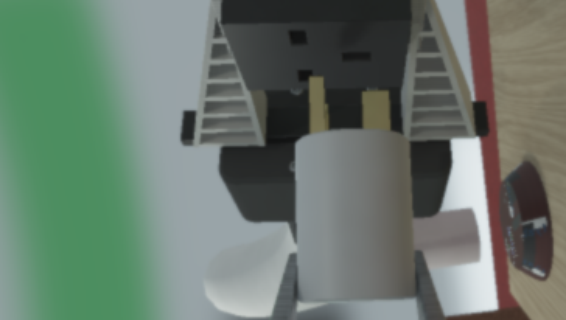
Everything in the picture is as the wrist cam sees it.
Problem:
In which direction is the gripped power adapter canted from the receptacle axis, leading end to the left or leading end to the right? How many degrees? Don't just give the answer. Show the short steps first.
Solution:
Leading end at (350, 92)
50 mm back along its center line: (355, 255)
If it were straight, that would be at (353, 252)
The difference has a component of 2.2 px to the right
At about 3.46 px/mm, that's 2.2 / 3.46 = 0.6 mm
Its tail end leans asin(0.6 / 50) = 1° that way, so its leading end points to the left
=> 1° left

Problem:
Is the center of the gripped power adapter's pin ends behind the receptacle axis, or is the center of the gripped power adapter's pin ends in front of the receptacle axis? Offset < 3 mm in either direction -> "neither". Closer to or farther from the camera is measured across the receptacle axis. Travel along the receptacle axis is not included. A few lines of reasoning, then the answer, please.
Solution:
Leading end at (350, 92), receptacle at (332, 57)
Gap along the axis ≈ 12.4 mm
Pushed straight in, it lands at (349, 56)
Its miss has a component of 1.0 px toward the viewer
Scale that way ≈ 1.74 px/mm
Offset = 1.0 / 1.74 = 0.6 mm
=> neither

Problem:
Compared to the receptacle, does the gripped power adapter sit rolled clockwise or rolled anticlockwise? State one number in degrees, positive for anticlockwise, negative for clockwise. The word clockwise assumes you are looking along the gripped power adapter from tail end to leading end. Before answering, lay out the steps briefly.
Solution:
Across its leading end, its midline runs from (313, 93) to (388, 91)
Matched to the receptacle, that would run from (313, 93) to (388, 91)
So it's rolled about 0°
=> 0

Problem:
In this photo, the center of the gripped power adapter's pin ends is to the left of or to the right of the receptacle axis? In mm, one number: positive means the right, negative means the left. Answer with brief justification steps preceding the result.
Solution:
Leading end at (350, 92), receptacle at (332, 57)
Gap along the axis ≈ 12.4 mm
Pushed straight in, it lands at (349, 56)
Its miss has a component of 17.0 px to the right
Scale that way ≈ 3.22 px/mm
Offset = 17.0 / 3.22 = 5.3 mm
=> +5.3

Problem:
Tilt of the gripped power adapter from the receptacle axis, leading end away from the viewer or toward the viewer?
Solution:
Toward

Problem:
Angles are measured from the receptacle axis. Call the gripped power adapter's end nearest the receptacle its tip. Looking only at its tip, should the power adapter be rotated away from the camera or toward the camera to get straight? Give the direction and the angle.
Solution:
Away from the camera, 7°

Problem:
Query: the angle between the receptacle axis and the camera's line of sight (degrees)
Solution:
59

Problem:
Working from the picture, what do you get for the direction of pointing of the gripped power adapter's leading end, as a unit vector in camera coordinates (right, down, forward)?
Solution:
[-0.03, -0.99, 0.13]

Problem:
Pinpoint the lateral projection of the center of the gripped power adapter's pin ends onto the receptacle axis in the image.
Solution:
(333, 93)
